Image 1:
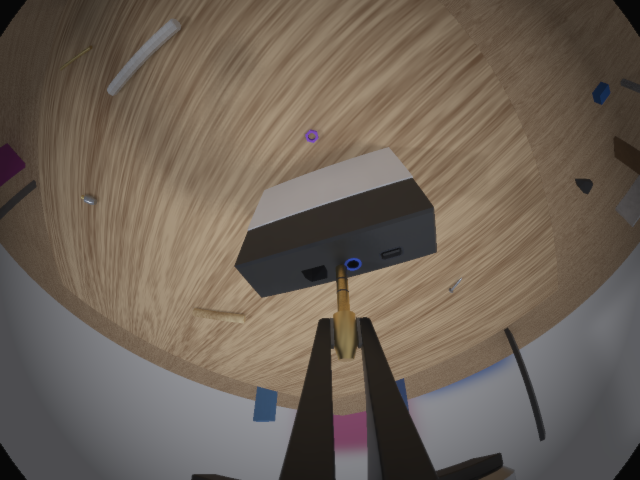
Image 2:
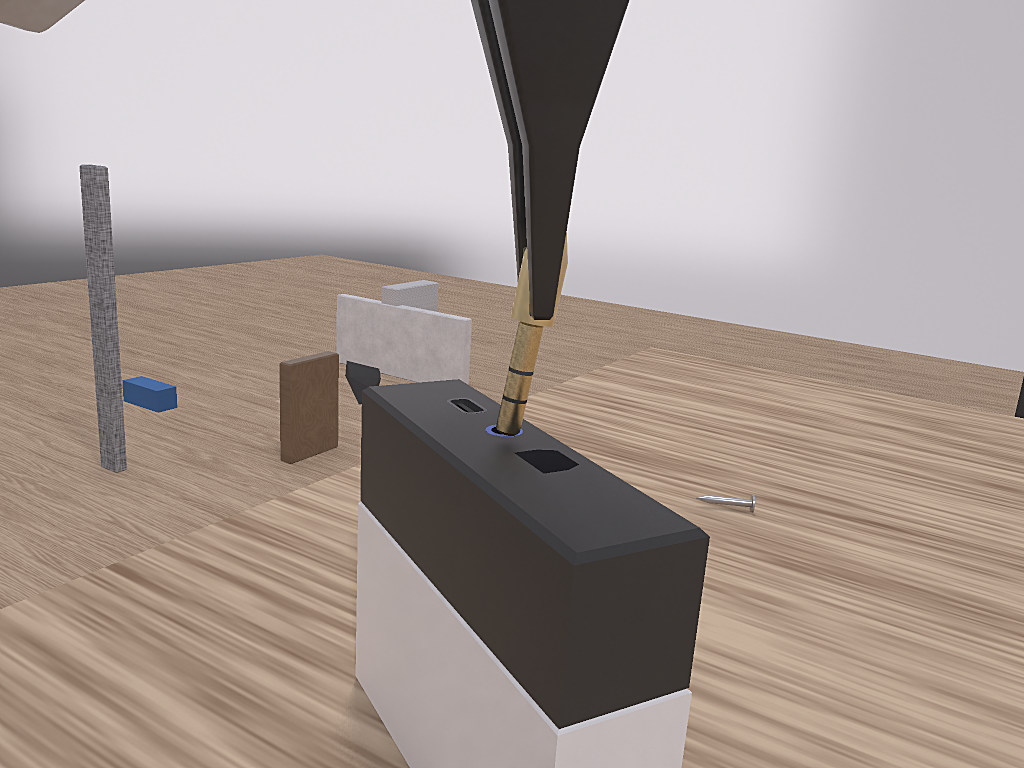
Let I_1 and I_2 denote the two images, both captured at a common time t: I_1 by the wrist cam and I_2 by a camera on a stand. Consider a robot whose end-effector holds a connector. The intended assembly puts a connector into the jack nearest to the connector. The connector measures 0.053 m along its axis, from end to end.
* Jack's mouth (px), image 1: (353, 264)
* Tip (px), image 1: (341, 266)
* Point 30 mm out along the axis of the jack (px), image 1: (358, 307)
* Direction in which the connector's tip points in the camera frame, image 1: [0.00, -0.74, 0.67]
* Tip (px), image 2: (507, 432)
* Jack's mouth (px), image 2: (504, 430)
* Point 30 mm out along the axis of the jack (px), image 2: (511, 320)
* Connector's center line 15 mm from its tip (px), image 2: (519, 377)
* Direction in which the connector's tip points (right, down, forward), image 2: [-0.21, 0.95, 0.24]
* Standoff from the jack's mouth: 2 mm
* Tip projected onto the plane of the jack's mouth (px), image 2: (506, 439)
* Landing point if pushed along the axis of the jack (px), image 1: (340, 264)
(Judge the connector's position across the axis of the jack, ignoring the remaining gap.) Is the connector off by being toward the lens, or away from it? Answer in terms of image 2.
Toward the lens, 7 mm.
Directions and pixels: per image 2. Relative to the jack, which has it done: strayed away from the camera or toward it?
toward
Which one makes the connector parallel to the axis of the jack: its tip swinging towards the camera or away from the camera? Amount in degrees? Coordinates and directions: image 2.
1.8° away
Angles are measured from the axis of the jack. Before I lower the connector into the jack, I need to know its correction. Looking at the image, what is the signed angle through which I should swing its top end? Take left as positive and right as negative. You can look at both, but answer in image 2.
8.4°
